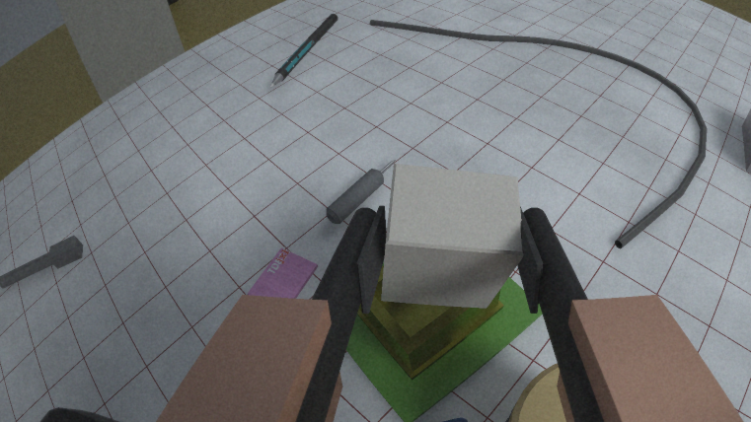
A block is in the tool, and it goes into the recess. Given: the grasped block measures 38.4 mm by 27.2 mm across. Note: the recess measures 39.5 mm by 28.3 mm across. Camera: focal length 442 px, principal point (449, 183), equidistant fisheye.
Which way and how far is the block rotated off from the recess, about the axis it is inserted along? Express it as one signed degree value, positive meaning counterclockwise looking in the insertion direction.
-41°
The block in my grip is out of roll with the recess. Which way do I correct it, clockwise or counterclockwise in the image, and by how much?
Counterclockwise, by 41°.
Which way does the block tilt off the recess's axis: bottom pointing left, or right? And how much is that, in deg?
left, 9°
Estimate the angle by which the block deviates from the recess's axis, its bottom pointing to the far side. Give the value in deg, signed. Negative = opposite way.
8
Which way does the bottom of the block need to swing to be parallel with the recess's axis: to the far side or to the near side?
near side
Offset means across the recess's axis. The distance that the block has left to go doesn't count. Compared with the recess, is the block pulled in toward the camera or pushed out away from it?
Pulled in
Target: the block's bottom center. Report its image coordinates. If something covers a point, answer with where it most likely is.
(435, 271)
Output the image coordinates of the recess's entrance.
(426, 285)
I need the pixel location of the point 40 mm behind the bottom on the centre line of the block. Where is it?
(453, 218)
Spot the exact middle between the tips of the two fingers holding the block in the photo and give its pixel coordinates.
(449, 227)
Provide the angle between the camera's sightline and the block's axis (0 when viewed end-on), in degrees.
25°
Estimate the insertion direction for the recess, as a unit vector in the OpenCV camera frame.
[0.00, 0.68, 0.74]
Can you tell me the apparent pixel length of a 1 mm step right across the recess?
2.4
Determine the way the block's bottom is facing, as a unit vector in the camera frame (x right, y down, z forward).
[-0.16, 0.57, 0.81]
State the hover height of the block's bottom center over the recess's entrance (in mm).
17.4 mm
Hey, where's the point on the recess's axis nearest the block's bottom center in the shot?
(424, 262)
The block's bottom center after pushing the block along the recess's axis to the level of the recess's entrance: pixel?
(436, 293)
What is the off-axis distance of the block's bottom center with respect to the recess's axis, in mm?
5.6 mm
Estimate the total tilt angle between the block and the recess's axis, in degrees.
12°
